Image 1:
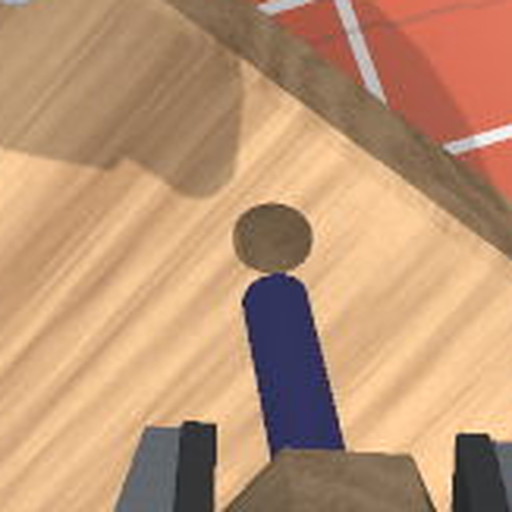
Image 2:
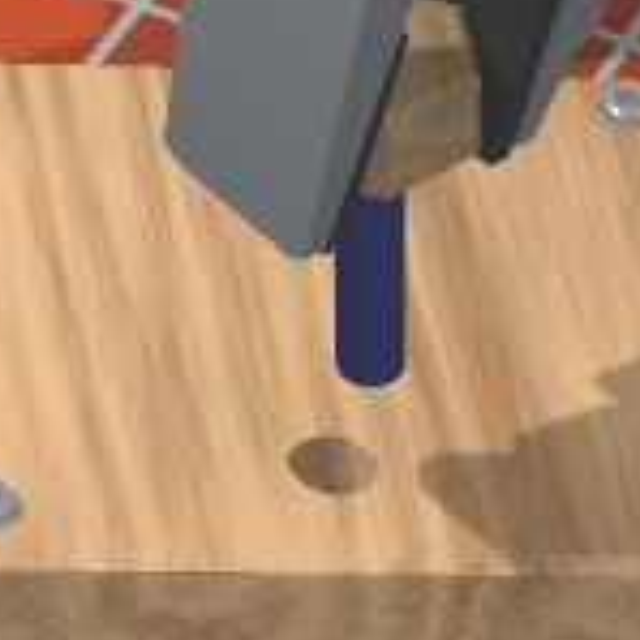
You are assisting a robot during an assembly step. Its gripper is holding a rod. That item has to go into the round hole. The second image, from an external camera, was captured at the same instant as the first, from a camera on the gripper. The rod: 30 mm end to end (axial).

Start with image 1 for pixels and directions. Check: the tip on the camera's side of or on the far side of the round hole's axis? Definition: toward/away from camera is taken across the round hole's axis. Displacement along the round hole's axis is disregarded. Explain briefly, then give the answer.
Image 1: tip at [275, 300], round hole at [272, 238]
Image 2: tip at [370, 364], round hole at [333, 465]
Let g be the gap along the axis, d the offset away from image 1's camera, and s the offset to the right in image 1
s ≈ 0.2 mm
In image 1 it looks 4.6 mm out along the axis: 0.55 g + 0.84 d = 4.6
In image 2 it looks 7.8 mm out along the axis: 0.78 g + 0.35 d - 0.52 s = 7.8
Solving: g = 10.9 mm, d = -1.6 mm
Answer: Camera's side
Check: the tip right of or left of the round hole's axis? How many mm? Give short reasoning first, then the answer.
Tip at [275, 300], round hole at [272, 238]
Gap along the axis ≈ 10.9 mm
Pushed straight in, it lands at [274, 221]
Its miss has a component of 1.9 px right
Scale that way ≈ 11.89 px/mm
Offset = 1.9 / 11.89 = 0.2 mm
Answer: 0.2 mm right
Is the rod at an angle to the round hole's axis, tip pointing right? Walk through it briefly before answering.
Tip at [275, 300]
10 mm back along its center line: [295, 395]
If it were straight, that would be at [276, 386]
The difference has a component of 19.4 px right
At about 14.1 px/mm, that's 19.4 / 14.1 = 1.4 mm
Its rear end leans asin(1.4 / 10) = 8° that way, so its tip points left
Answer: No
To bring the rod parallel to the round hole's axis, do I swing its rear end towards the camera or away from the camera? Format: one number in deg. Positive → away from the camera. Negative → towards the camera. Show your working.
Tip at [275, 300]
10 mm back along its center line: [295, 395]
If it were straight, that would be at [276, 386]
The difference has a component of 9.3 px away from the camera
At about 11.93 px/mm, that's 9.3 / 11.93 = 0.8 mm
Its rear end leans asin(0.8 / 10) = 5° that way, so its tip points towards the camera
Answer: -5
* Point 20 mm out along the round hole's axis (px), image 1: [273, 397]
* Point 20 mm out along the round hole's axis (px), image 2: [373, 255]
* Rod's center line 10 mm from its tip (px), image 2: [370, 260]
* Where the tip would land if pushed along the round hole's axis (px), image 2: [348, 477]
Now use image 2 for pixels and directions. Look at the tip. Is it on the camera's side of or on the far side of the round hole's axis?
Camera's side
